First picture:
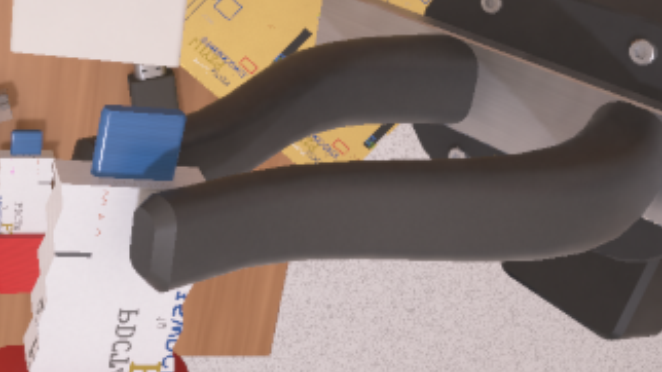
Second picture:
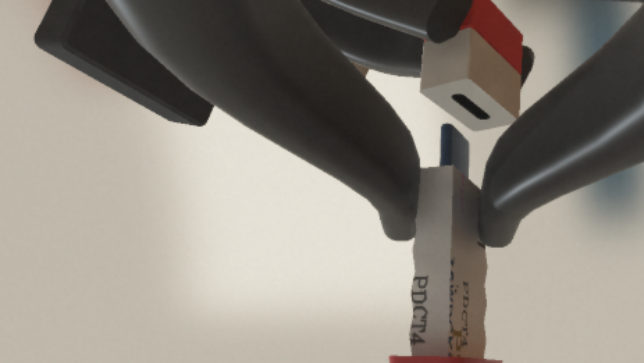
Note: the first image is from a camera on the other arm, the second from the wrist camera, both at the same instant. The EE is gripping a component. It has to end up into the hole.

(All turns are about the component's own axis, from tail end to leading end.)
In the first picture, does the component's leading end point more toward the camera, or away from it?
Toward
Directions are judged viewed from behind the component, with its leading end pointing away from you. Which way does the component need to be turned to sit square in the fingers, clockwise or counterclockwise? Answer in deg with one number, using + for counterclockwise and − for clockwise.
-21
